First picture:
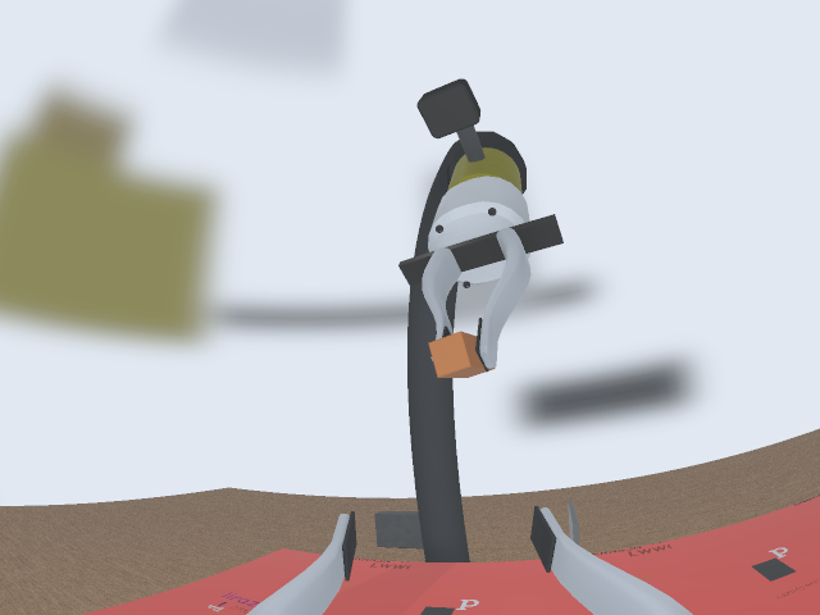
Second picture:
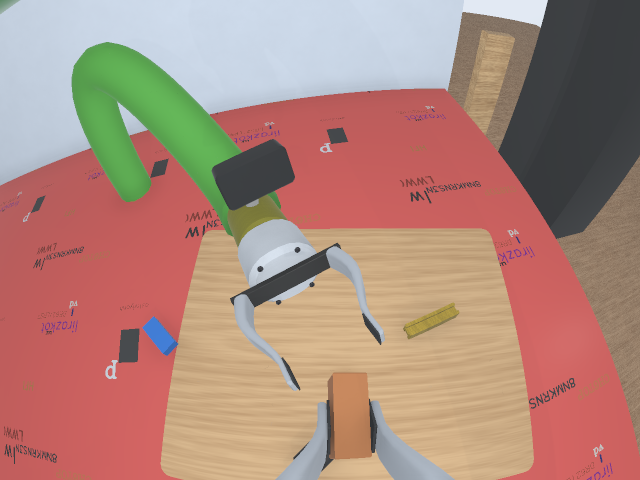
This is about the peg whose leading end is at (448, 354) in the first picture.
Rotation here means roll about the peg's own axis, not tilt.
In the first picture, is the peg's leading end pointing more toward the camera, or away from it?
toward

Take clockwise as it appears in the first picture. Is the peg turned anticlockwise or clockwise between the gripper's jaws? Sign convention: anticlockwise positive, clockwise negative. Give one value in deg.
7

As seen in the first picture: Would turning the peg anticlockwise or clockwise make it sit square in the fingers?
clockwise

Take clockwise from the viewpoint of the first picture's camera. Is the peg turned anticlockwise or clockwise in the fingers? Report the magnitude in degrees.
7° anticlockwise
